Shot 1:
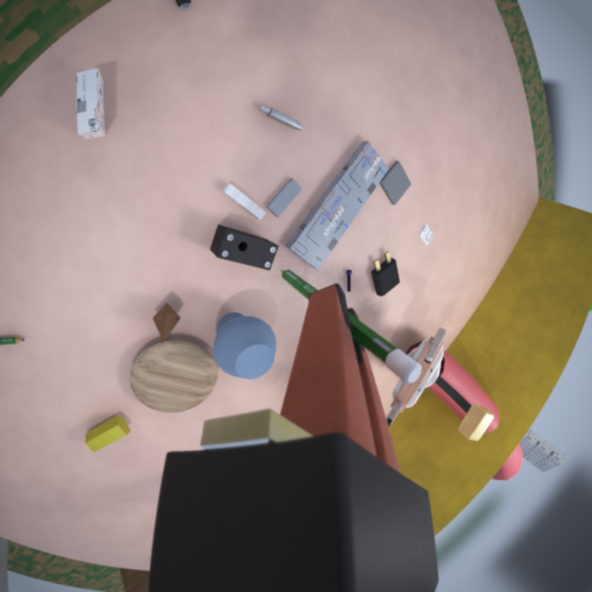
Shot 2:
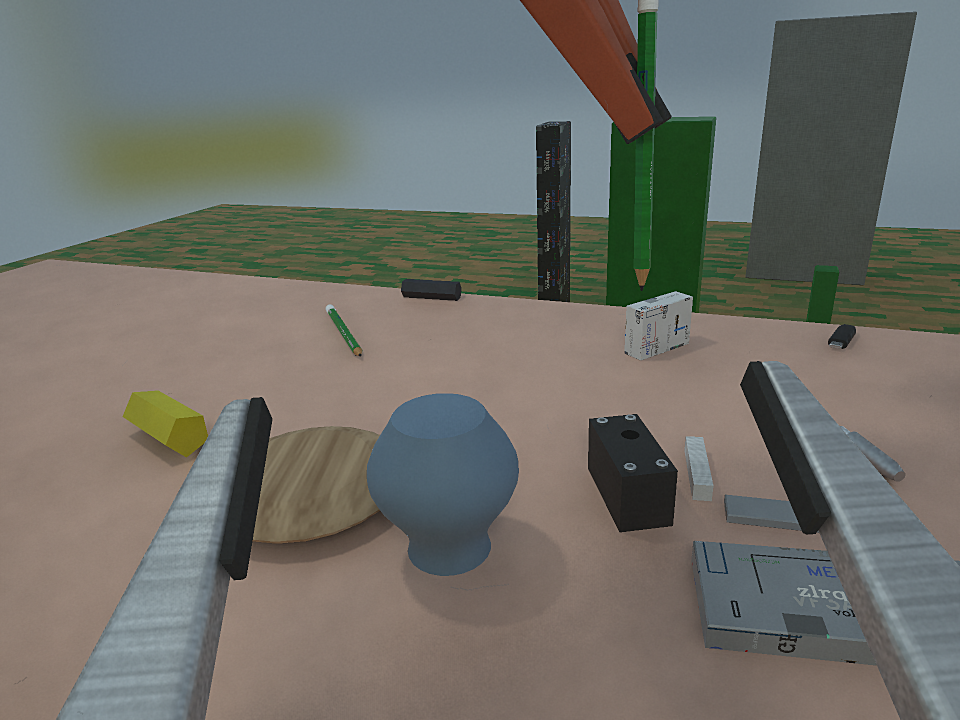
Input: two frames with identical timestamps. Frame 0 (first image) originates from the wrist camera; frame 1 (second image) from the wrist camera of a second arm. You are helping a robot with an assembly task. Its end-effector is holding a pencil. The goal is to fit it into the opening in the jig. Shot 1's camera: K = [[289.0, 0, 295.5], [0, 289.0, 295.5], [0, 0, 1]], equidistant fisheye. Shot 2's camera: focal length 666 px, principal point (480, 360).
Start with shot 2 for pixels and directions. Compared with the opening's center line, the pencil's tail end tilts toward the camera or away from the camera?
away
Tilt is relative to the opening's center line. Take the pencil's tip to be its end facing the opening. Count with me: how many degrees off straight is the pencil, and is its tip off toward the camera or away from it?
6 degrees, toward the camera.
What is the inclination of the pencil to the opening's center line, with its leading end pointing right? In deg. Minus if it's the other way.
2
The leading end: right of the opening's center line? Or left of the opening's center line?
right
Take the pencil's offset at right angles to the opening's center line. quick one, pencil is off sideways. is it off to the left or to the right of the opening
to the right
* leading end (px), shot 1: (281, 270)
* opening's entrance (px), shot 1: (242, 246)
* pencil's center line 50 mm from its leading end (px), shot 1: (314, 296)
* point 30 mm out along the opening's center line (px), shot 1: (254, 254)
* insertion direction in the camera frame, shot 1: [-0.48, -0.38, 0.79]
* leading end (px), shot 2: (641, 290)
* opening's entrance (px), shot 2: (630, 434)
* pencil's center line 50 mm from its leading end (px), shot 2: (644, 177)
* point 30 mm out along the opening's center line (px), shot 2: (633, 380)
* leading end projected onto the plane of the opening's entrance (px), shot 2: (633, 435)
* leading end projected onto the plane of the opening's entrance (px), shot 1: (244, 245)
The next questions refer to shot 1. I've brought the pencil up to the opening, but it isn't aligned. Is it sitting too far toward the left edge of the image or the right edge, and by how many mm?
The right edge, 1.7 mm
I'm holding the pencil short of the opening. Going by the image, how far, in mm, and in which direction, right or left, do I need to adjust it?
1.7 mm, left
